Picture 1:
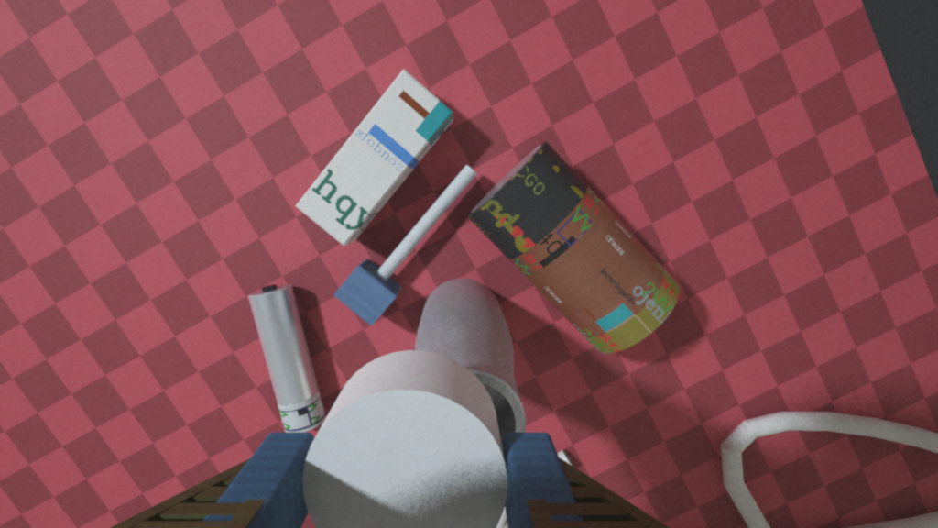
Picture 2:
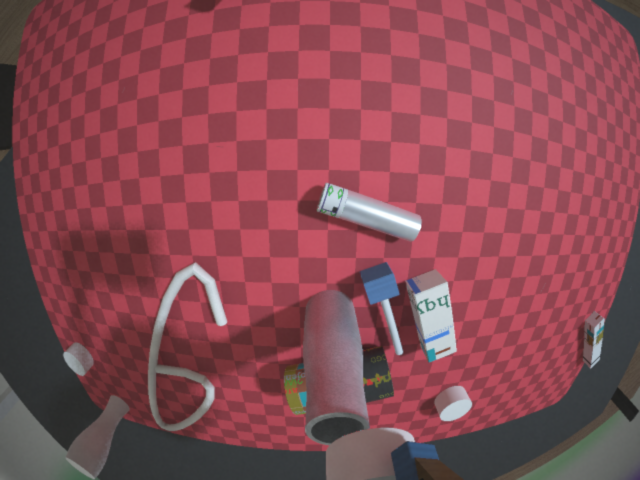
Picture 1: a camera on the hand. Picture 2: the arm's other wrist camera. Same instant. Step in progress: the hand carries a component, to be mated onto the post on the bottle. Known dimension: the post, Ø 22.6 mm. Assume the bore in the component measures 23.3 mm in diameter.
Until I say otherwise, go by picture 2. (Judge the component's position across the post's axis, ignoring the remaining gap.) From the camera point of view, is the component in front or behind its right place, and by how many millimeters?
In front, 4.0 mm

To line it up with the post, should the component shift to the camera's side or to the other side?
the other side

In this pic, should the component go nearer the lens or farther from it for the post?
Farther

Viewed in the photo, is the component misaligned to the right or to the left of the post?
Right
